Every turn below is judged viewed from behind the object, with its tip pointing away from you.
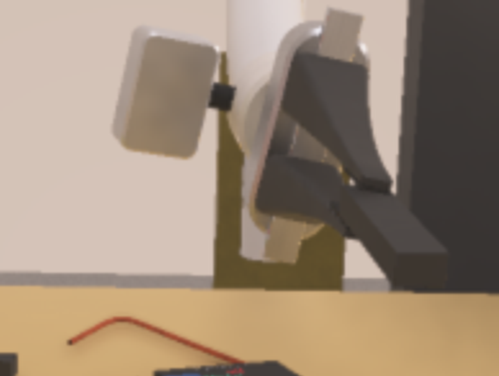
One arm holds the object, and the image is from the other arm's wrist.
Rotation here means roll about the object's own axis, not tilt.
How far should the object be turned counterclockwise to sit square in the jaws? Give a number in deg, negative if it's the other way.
11
